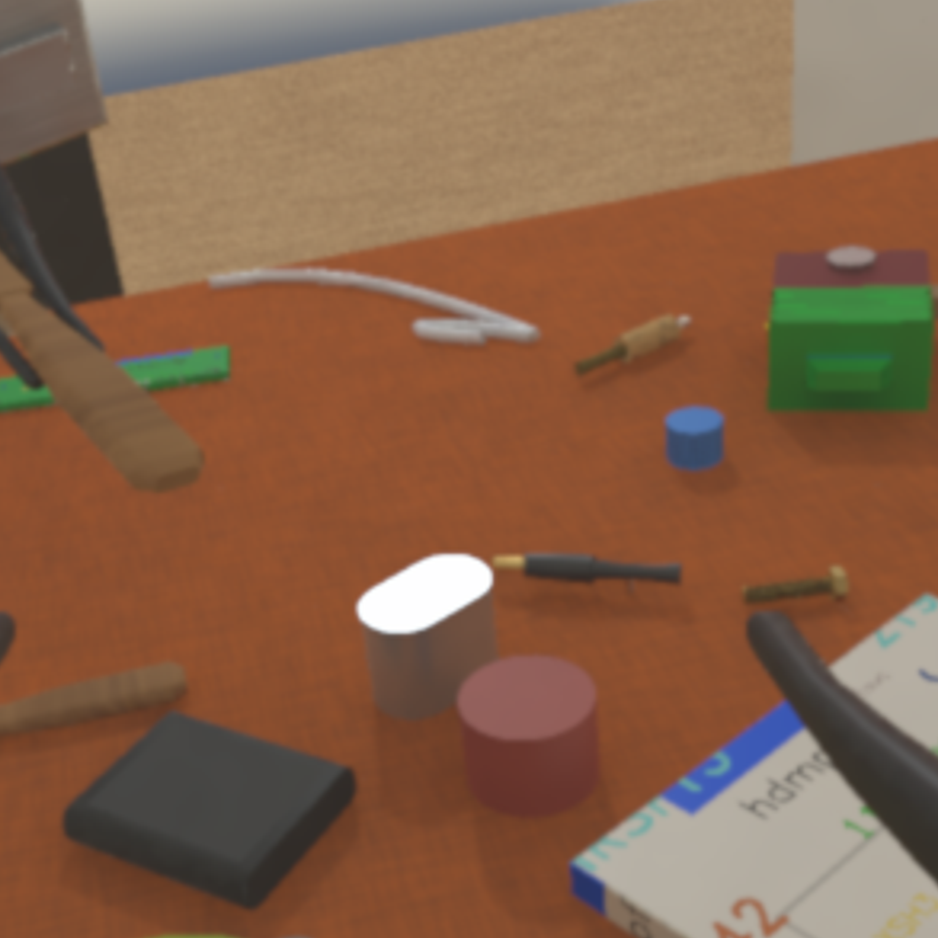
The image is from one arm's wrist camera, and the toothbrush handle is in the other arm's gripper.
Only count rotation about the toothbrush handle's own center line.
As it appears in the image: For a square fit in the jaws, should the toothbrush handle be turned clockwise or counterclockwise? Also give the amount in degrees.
13° counterclockwise
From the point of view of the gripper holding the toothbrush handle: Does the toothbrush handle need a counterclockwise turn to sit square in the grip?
no
